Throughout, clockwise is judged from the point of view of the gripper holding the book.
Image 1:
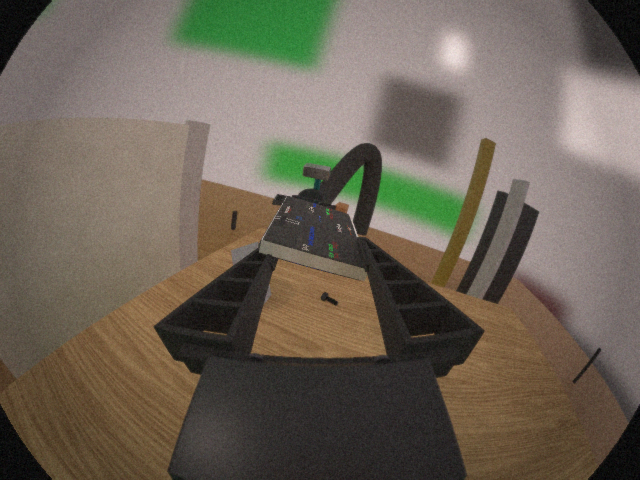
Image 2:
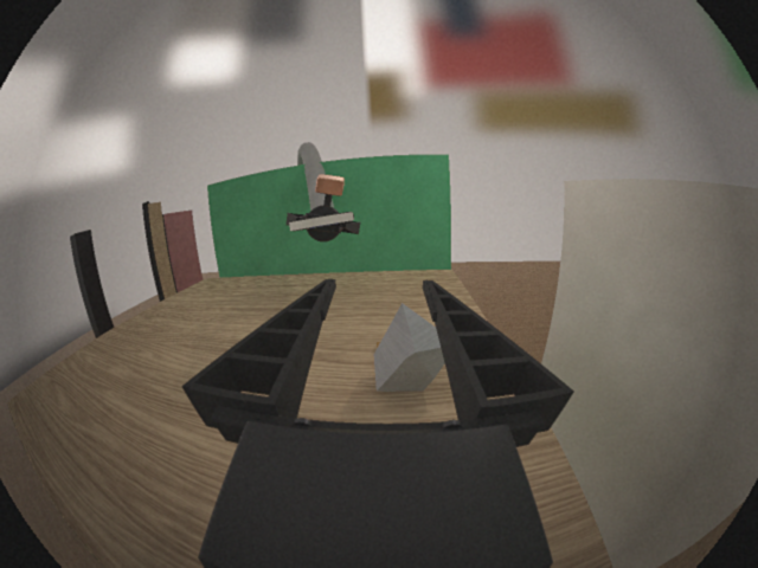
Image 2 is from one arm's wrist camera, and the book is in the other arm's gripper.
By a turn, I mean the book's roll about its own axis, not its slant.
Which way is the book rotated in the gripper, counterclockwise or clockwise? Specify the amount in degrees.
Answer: clockwise, 17°
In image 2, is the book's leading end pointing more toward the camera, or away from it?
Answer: toward
